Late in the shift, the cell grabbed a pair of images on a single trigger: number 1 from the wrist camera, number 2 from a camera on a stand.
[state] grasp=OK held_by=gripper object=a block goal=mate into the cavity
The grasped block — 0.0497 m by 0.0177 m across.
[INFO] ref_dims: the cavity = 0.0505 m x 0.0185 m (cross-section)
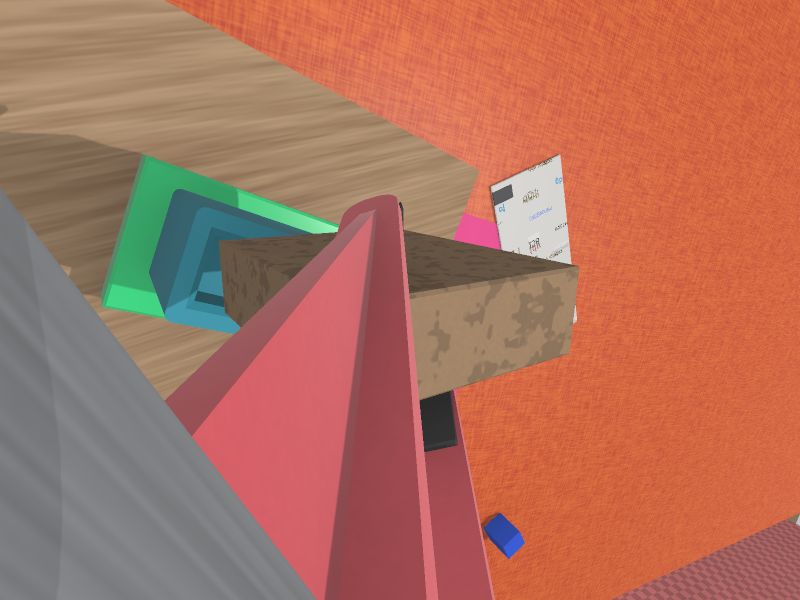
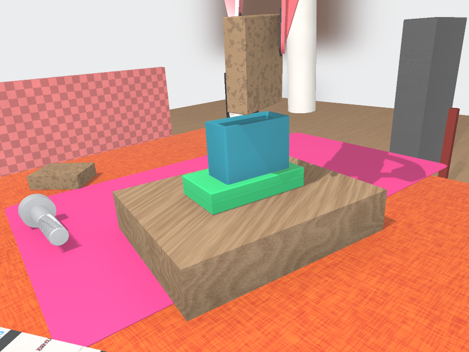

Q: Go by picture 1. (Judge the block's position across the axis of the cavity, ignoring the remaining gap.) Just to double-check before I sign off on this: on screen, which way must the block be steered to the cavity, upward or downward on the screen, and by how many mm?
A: Downward, 10 mm

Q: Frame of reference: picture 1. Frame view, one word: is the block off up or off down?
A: up

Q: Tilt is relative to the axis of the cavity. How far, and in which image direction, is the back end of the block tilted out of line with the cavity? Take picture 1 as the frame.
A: 3° to the right

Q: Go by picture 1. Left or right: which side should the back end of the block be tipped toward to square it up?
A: Left

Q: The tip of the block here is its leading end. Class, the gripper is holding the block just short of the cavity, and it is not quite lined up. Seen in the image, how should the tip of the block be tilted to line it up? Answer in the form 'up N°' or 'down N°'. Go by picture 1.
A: up 3°

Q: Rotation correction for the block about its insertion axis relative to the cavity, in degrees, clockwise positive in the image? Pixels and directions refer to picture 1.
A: +21

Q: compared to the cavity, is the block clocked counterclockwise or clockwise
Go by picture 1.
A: counterclockwise

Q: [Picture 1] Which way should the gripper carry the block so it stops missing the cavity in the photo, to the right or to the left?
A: It should carry it to the left.

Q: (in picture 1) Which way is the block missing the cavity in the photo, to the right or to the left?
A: It's missing it to the right.

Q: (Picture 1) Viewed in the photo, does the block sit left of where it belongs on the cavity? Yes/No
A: No

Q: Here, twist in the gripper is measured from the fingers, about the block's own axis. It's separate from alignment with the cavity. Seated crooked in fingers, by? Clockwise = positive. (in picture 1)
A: +24°

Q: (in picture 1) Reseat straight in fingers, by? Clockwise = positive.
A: -24°

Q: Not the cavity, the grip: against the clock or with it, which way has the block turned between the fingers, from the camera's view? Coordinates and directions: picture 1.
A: with
